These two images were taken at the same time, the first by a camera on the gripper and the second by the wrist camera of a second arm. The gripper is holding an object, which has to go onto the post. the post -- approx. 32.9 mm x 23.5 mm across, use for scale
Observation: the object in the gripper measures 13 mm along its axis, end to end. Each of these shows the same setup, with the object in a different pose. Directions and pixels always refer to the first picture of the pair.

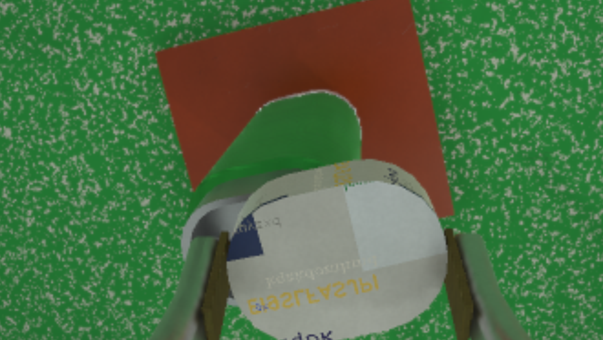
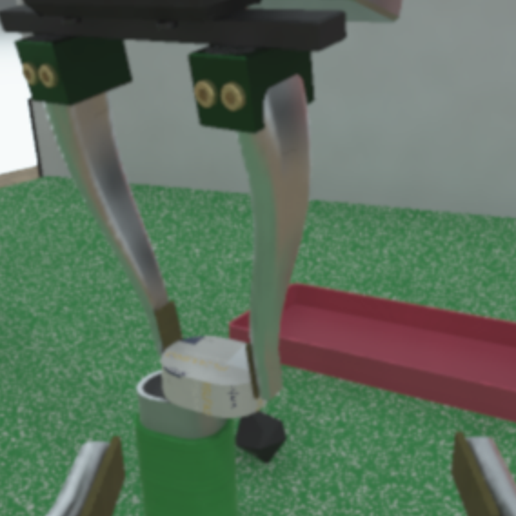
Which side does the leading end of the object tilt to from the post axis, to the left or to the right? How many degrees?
Left, 4.0°
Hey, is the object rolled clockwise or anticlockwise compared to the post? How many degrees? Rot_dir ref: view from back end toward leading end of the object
Clockwise, 0.5°
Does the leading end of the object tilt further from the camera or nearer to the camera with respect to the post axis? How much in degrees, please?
Nearer, 0.5°
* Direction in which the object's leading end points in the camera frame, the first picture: [-0.01, -0.22, 0.98]

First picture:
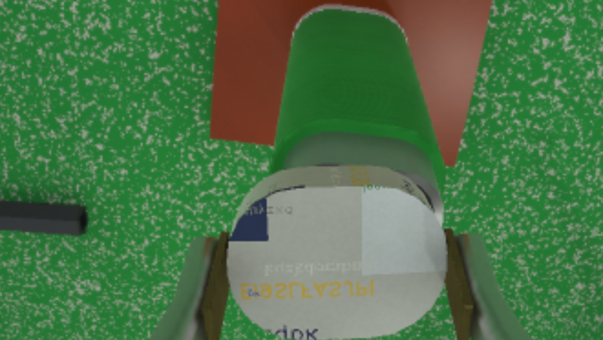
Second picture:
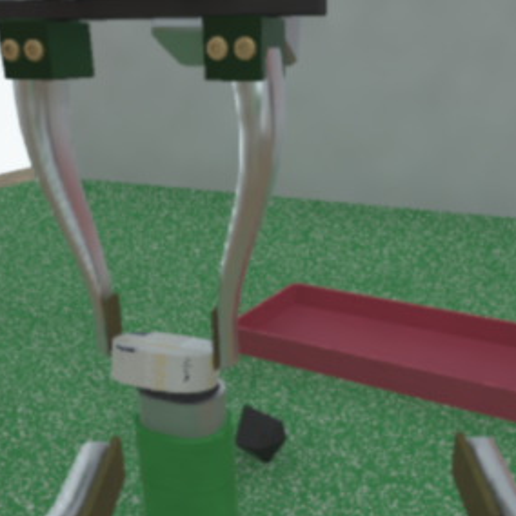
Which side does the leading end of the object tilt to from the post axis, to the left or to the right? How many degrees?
Left, 3.0°
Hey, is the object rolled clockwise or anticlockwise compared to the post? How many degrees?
Anticlockwise, 8.3°
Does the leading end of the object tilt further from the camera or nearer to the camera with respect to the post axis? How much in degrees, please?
Further, 13.4°
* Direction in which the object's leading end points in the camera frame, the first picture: [-0.04, -0.20, 0.98]

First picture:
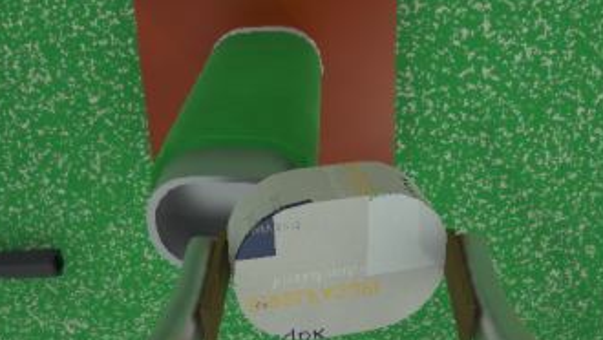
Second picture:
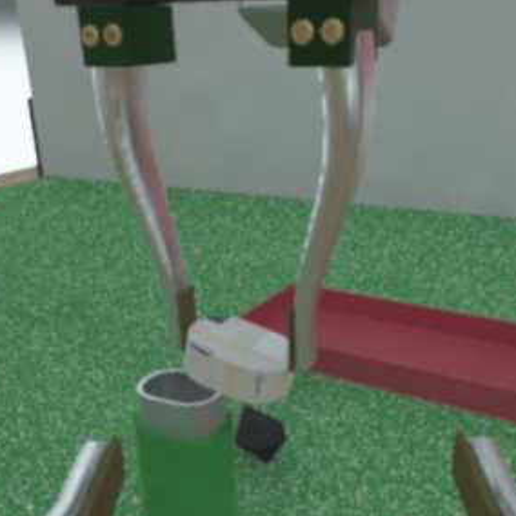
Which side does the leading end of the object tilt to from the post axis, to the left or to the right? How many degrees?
Left, 12.9°
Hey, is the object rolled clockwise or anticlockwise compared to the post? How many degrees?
0.0°
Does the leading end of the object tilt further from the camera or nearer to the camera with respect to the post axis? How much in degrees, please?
Further, 3.2°
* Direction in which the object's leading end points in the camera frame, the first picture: [-0.23, -0.36, 0.90]

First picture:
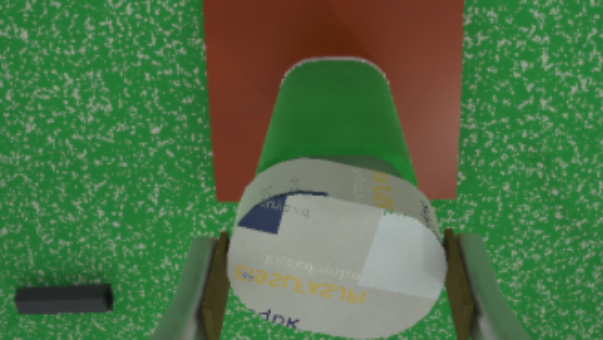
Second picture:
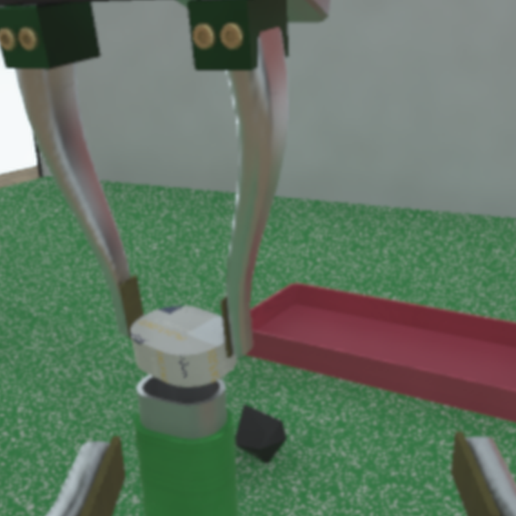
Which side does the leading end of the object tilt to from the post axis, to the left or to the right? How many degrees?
Left, 0.1°
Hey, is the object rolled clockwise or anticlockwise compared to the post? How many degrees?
Clockwise, 15.1°
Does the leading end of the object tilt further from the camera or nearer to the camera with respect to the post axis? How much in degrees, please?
Nearer, 6.3°
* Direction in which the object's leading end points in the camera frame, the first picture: [0.00, -0.40, 0.92]
